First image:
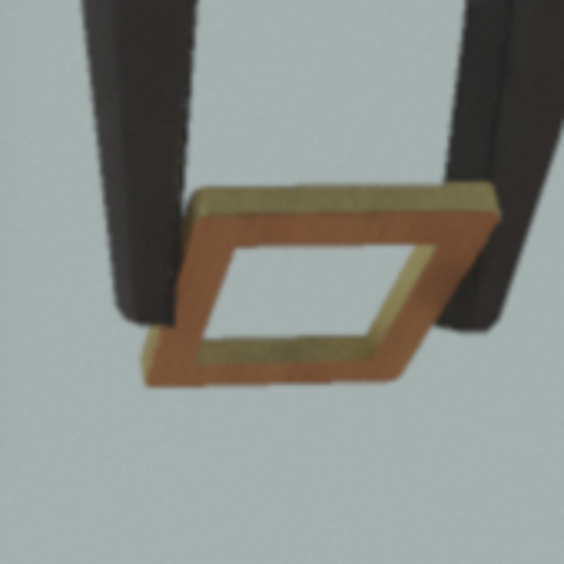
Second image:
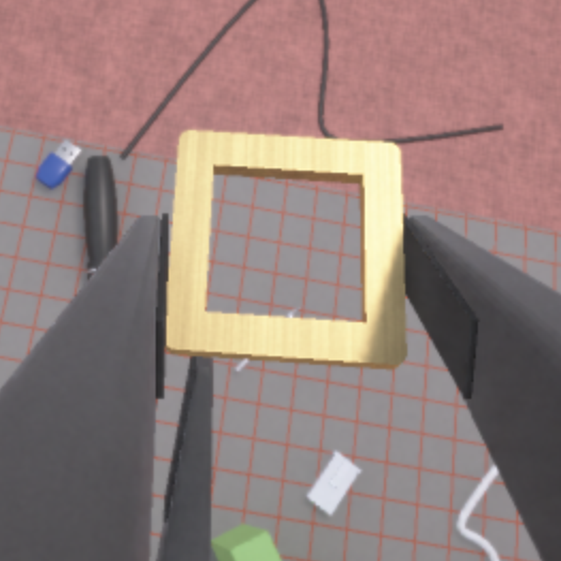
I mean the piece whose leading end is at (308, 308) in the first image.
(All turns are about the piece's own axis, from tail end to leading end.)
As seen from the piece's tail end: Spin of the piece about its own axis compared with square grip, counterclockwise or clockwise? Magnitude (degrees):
clockwise, 4°
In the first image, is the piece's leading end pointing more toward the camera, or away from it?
toward
